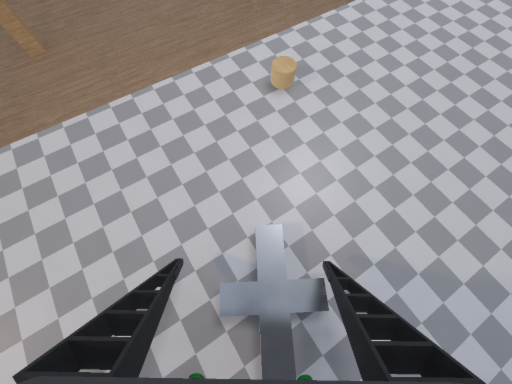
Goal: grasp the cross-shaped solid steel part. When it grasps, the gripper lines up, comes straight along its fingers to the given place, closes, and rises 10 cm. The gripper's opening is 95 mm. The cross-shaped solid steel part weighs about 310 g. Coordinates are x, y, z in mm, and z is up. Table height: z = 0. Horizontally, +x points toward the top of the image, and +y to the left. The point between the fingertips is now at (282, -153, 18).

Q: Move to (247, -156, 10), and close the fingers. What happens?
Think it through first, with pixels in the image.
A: Open fingertips: (184, 318) and (329, 320)
Their height above the table: 10 mm
Way in: clear.
The fingers overlap it by 7 mm from their tips.
Width at the pads: 20 mm
Once gripped, the pads press on it about 5° from head-on.
Weight: about 310 g
Center of mass: (272, 296)
The pads can hold that.
Answer: It's held firmly, and lifts cleanly.
